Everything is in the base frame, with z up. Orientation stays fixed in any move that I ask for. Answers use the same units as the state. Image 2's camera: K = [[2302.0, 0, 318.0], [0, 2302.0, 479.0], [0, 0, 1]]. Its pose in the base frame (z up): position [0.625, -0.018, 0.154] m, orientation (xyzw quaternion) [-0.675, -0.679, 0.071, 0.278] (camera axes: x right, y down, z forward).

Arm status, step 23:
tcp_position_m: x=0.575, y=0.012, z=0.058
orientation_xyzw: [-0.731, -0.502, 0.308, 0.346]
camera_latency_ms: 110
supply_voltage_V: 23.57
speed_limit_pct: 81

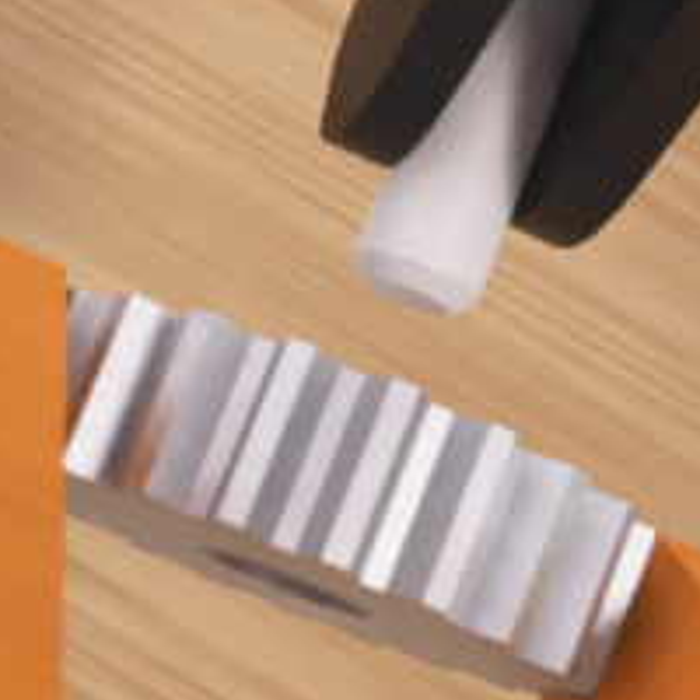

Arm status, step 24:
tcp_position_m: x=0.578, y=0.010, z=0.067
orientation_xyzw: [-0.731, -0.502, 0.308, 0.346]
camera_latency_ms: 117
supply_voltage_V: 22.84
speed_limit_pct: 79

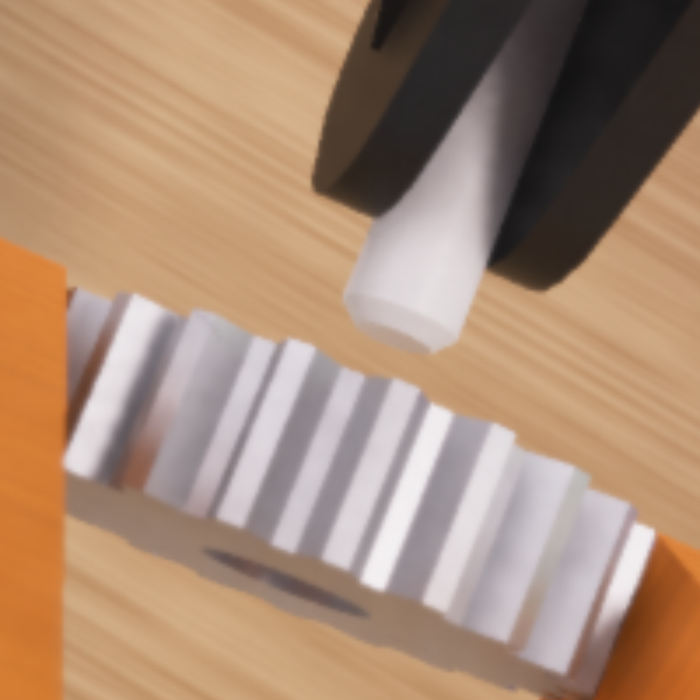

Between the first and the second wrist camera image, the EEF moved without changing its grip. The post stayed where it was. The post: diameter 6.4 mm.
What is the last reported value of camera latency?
117 ms

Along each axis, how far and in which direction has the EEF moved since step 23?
x=0.003, y=-0.002, z=0.009
